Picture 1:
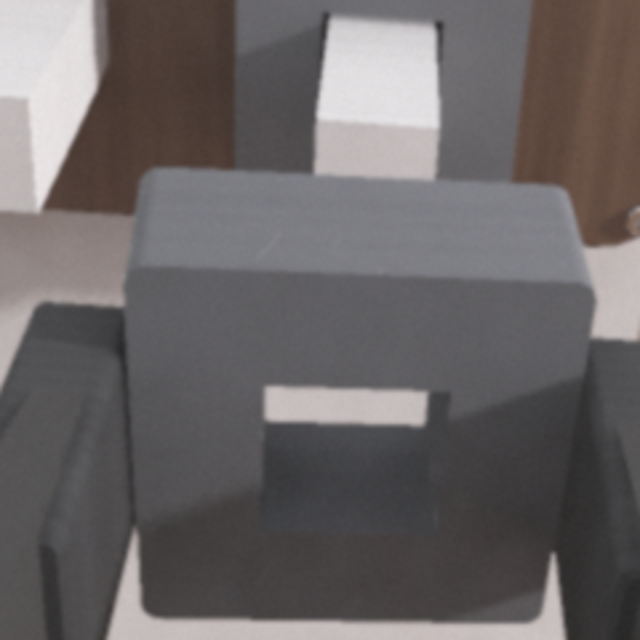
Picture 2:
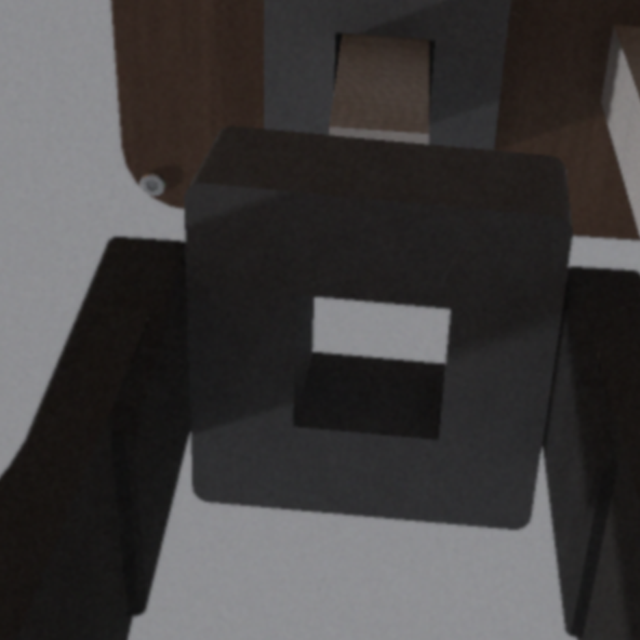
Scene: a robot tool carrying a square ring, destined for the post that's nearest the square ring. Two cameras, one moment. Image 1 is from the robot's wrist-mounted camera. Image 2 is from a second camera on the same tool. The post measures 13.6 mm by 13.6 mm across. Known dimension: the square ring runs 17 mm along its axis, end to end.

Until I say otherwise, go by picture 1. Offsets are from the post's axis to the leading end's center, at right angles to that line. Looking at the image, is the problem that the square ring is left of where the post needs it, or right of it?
It's left of it.
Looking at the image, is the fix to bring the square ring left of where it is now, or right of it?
The fix is to bring it right.
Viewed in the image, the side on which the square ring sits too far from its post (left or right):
Left
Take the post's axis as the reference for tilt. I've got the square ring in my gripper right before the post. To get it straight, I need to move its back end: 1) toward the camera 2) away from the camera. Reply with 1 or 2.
1
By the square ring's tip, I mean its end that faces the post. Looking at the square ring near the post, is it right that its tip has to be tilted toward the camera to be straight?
No
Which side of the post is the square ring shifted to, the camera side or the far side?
The far side, 2 mm.
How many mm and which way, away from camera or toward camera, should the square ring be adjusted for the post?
2 mm toward the camera.
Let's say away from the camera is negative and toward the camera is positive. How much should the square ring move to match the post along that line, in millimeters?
+2 mm
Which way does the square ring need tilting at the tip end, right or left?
Right
